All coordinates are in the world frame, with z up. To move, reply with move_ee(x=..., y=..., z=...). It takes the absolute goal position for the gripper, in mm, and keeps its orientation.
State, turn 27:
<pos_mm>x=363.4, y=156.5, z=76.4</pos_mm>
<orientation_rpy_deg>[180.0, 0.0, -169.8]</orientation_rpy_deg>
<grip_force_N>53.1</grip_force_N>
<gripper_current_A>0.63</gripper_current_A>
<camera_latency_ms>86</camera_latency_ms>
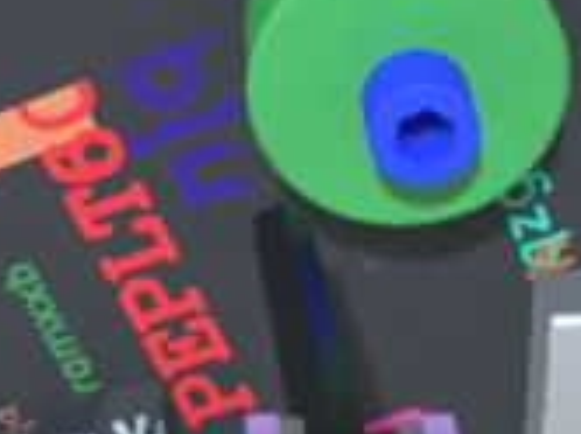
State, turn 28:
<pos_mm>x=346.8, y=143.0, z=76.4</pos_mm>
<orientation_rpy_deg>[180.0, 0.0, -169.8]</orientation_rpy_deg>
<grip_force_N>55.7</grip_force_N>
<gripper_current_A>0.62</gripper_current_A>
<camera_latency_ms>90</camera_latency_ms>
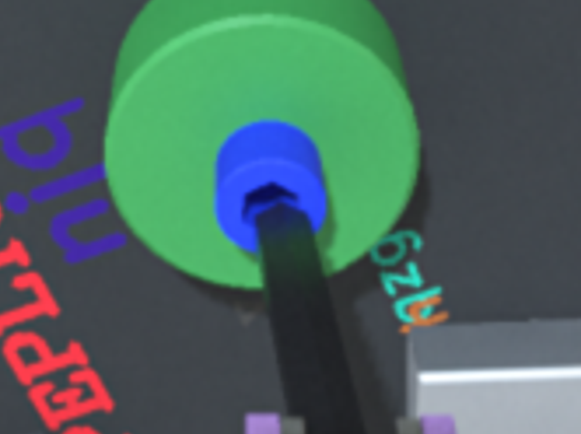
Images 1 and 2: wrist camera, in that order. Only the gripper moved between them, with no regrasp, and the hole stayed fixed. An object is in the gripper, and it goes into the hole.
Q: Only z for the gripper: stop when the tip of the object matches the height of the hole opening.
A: move_ee(x=346.8, y=143.0, z=75.0)
